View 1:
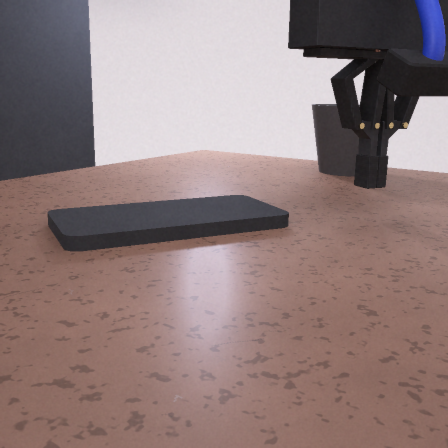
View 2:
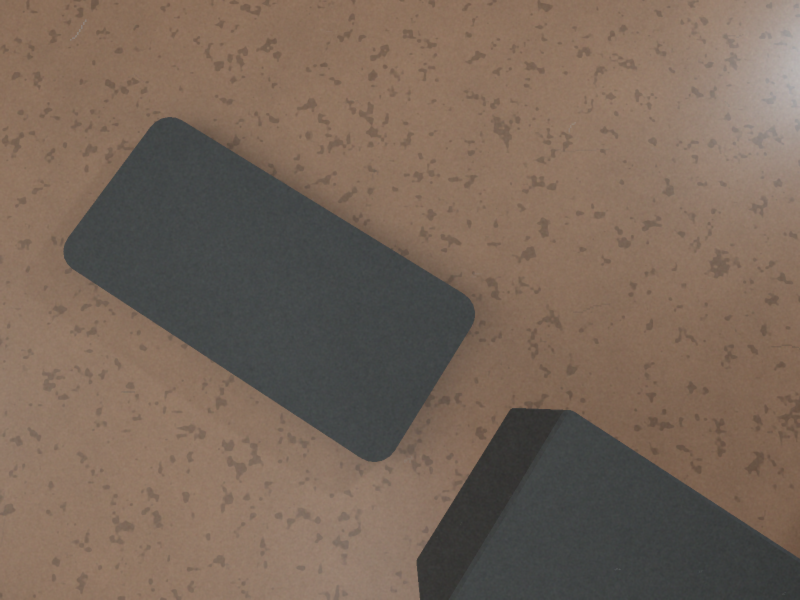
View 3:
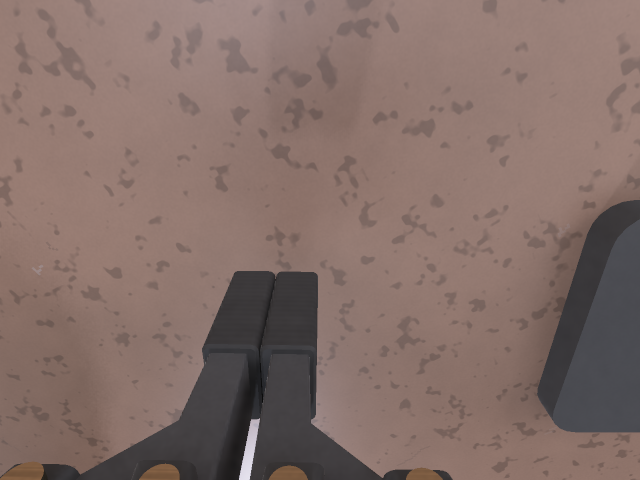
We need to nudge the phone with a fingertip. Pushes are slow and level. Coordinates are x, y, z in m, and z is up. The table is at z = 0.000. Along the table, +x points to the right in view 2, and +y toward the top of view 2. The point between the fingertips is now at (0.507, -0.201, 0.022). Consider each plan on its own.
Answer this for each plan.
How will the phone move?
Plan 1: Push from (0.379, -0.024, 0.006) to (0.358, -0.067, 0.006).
It slides, and turns counterclockwise by about 15° (seen from above).
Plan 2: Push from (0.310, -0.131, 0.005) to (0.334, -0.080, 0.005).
It slides, and turns clockwise by about 20° (seen from above).
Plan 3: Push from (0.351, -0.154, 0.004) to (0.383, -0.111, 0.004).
It slides, and turns counterclockwise by about 10° (seen from above).
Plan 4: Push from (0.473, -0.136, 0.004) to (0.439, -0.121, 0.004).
It slides along with almost no turn.
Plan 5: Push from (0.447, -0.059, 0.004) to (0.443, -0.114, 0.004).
It slides, and turns clockwise by about 15° (seen from above).
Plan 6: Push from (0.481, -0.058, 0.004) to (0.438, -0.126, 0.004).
It slides, and turns clockwise by about 20° (seen from above).
